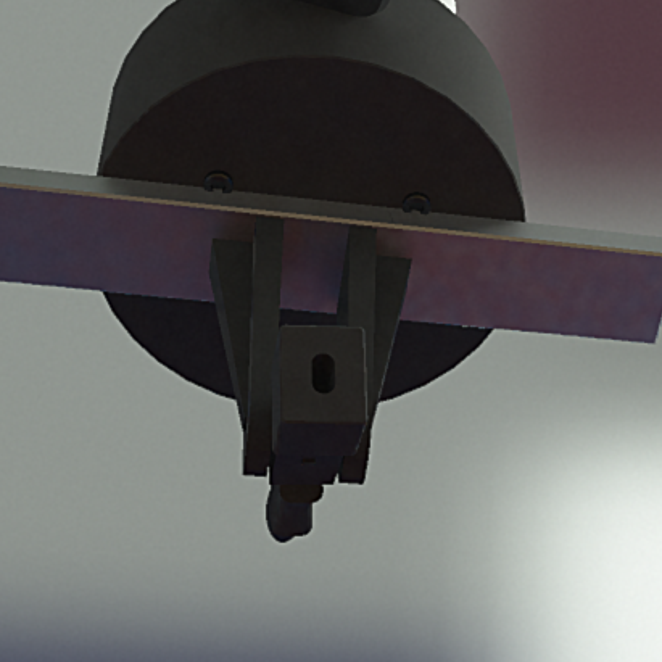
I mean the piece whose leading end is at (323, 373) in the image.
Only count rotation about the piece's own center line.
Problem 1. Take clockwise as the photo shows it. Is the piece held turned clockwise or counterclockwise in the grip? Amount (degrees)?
5° counterclockwise
